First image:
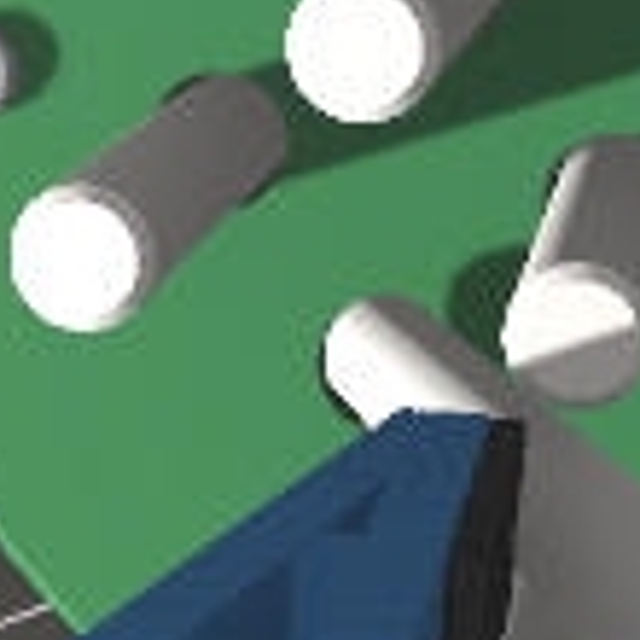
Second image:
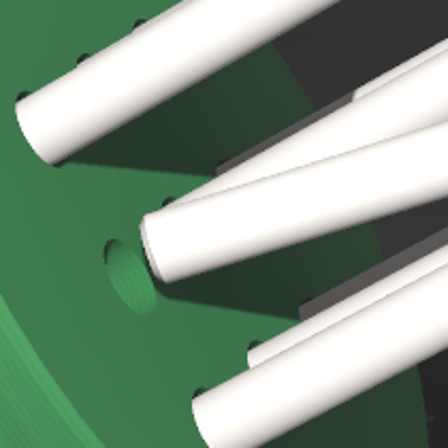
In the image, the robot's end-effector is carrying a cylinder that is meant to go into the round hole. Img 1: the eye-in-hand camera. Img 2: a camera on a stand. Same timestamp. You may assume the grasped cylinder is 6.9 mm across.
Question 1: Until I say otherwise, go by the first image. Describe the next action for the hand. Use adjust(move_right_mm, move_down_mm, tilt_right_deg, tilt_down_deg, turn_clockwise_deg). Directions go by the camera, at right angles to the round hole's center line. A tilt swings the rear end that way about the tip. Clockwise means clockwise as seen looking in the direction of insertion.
adjust(0.0, 1.6, -21, 0, 0)
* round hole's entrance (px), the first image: (387, 366)
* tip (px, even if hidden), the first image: (380, 350)
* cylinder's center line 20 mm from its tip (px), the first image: (477, 437)
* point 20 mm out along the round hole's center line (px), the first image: (340, 455)
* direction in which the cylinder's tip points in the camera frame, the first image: [-0.34, -0.26, 0.91]
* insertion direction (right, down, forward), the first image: [0.03, -0.27, 0.96]
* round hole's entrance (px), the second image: (130, 277)
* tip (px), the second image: (149, 251)
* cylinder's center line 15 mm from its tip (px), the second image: (299, 204)
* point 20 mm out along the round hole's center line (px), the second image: (299, 184)
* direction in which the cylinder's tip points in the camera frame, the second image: [-0.94, 0.31, 0.16]
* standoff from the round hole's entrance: 2.7 mm
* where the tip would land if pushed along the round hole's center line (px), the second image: (126, 263)
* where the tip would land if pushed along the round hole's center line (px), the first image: (386, 340)
